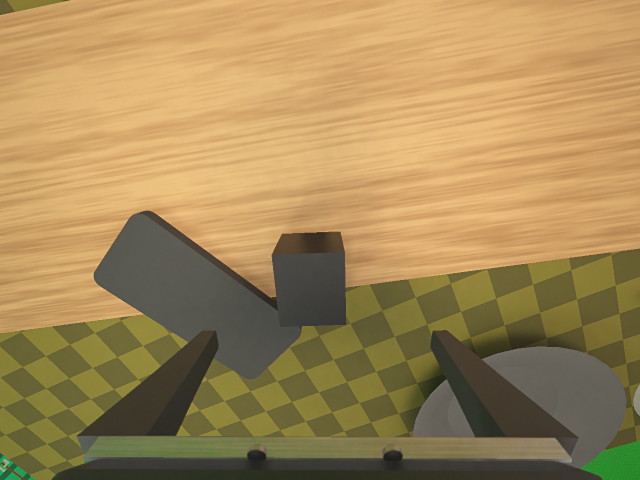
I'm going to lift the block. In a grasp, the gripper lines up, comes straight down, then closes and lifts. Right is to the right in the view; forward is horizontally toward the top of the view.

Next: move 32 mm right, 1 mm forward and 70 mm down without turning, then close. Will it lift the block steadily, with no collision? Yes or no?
No

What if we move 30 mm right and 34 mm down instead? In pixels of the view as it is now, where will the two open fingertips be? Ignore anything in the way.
(290, 298) and (459, 298)

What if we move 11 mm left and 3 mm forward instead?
(192, 332) and (407, 331)

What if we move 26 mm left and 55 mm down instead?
(209, 281) and (358, 281)

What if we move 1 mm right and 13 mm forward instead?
(216, 315) and (438, 315)

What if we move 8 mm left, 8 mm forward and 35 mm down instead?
(224, 286) and (394, 285)

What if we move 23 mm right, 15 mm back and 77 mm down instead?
(289, 285) and (419, 285)

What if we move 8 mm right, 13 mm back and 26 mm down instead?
(251, 326) and (423, 326)

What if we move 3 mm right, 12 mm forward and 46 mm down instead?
(249, 270) and (410, 270)
